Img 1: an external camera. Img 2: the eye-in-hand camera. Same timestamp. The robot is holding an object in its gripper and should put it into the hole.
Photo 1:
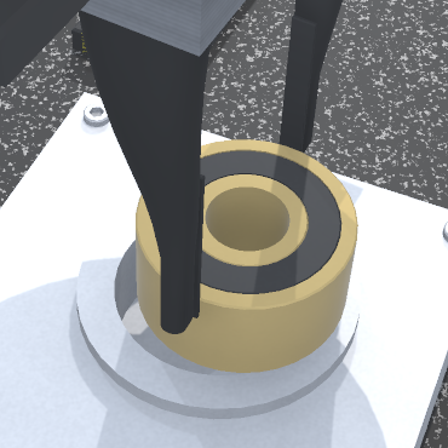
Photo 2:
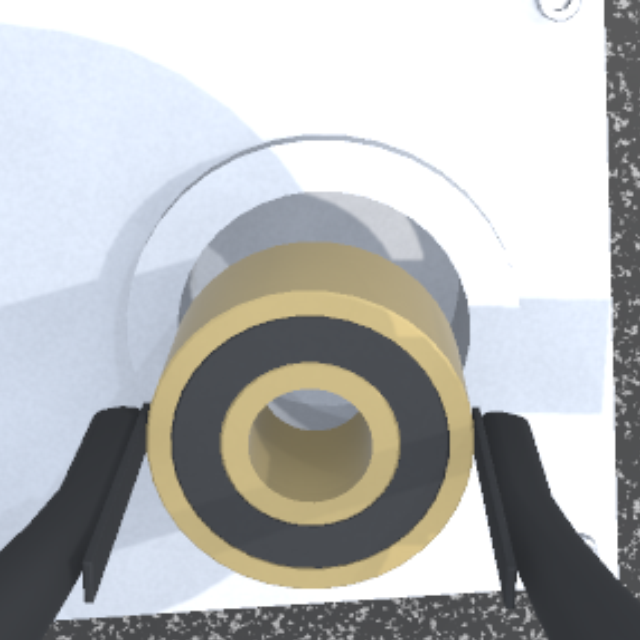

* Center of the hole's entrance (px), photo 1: [220, 286]
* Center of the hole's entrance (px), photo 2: [324, 331]
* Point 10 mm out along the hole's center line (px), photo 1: [222, 250]
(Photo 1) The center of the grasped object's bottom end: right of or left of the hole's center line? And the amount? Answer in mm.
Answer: Right, 3.8 mm
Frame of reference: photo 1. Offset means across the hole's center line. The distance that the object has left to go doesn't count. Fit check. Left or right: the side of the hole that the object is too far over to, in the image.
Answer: Right
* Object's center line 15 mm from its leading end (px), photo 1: [246, 228]
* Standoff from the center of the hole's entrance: 4.6 mm
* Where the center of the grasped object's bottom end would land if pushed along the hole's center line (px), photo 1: [241, 300]
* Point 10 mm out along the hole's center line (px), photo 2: [322, 363]
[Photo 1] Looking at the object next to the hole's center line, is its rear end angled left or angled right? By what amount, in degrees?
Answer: 0°
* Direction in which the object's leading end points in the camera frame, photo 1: [-0.10, 0.69, 0.72]
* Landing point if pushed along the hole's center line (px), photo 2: [316, 365]
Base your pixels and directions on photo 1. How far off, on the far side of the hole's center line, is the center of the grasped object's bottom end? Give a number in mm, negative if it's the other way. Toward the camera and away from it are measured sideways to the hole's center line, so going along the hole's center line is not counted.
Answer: -2.8
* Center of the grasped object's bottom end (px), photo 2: [315, 380]
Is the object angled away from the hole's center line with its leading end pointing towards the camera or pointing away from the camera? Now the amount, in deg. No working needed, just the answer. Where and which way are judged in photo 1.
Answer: 0°
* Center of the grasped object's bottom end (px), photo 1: [242, 284]
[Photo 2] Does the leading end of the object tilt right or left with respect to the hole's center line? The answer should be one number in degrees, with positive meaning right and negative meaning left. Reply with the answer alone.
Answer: 0
